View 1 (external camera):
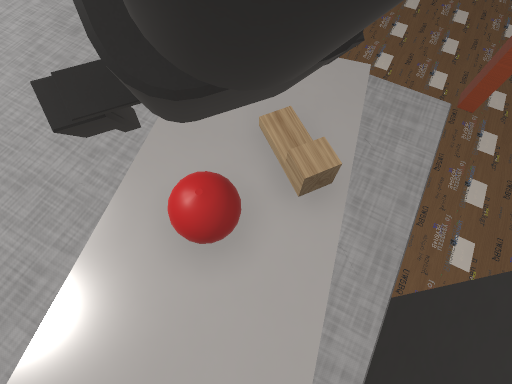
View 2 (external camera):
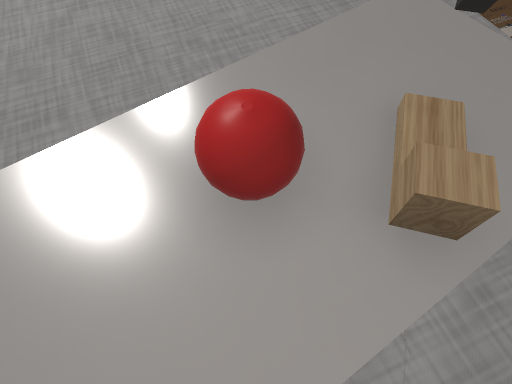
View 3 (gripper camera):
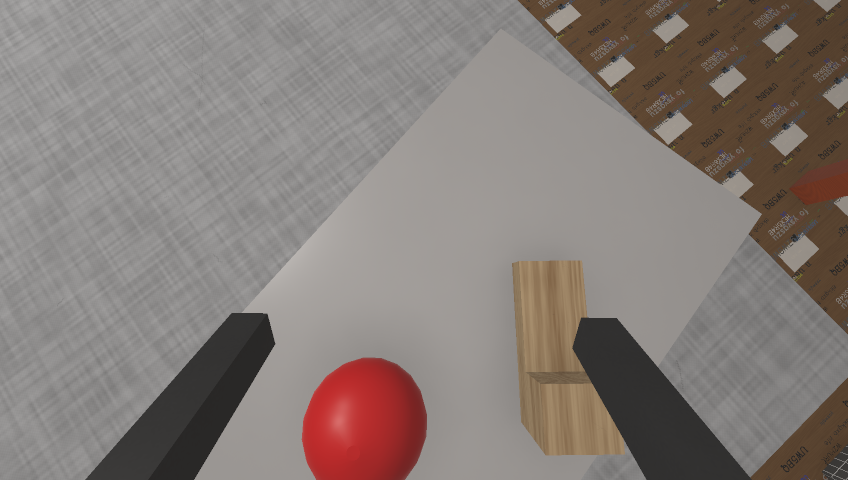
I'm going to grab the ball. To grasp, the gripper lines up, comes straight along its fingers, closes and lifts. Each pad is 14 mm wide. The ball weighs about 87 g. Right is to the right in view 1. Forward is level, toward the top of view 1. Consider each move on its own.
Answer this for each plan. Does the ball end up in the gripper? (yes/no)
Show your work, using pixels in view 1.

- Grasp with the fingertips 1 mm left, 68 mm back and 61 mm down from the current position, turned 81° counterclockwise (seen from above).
Open fingertips: (201, 157) and (220, 267)
Their height above the table: 40 mm
Way in: clear.
The fingers overlap it by 24 mm from their tips.
Width at the pads: 61 mm
Once gripped, the pads press on it about 15° from head-on.
Weight: about 87 g
Center of mass: (205, 207)
The pads can hold that.
Answer: yes

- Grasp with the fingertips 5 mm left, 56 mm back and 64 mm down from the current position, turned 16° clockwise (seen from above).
Open fingertips: (146, 201) and (264, 190)
Their height above the table: 37 mm
Way in: clear.
The fingers overlap it by 34 mm from their tips.
Width at the pads: 65 mm
Once gripped, the pads press on it about 10° from head-on.
Weight: about 87 g
Center of mass: (205, 207)
The pads can hold that.
Answer: yes

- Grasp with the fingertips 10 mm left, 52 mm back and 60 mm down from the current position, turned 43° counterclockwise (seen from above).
Open fingertips: (168, 243) and (227, 145)
Their height above the table: 40 mm
Way in: clear.
The fingers overlap it by 31 mm from their tips.
Width at the pads: 62 mm
Once gripped, the pads press on it about 15° from head-on.
Weight: about 87 g
Center of mass: (205, 207)
The pads can hold that.
Answer: yes

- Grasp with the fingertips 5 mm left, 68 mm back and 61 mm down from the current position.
Open fingertips: (144, 229) and (260, 186)
Their height above the table: 39 mm
Way in: clear.
The fingers overlap it by 26 mm from their tips.
Width at the pads: 62 mm
Once gripped, the pads press on it about 15° from head-on.
Weight: about 87 g
Center of mass: (205, 207)
The pads can hold that.
Answer: yes
